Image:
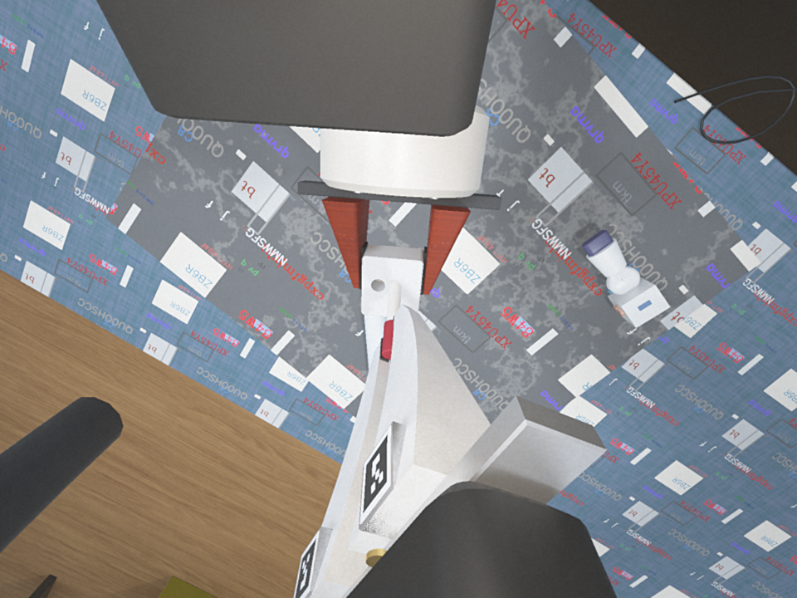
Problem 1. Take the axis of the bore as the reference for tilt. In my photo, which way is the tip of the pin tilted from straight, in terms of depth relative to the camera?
Toward the camera
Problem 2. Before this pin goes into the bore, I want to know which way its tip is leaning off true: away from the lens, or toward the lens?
Toward the lens
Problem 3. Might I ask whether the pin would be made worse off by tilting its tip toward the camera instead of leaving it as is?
Yes
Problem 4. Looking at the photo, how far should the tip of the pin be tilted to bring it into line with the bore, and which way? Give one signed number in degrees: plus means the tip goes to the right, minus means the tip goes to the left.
6°
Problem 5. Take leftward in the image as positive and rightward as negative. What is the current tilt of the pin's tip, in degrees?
6°
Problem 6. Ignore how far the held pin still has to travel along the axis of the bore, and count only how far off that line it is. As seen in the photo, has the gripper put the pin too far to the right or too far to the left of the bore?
It has put it too far to the right.
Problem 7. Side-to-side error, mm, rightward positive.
9 mm
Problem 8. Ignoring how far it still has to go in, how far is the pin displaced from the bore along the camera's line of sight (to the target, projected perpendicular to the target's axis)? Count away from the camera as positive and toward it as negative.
-2 mm
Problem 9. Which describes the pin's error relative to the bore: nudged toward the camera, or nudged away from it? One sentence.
It's nudged toward the camera.
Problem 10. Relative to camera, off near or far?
Near
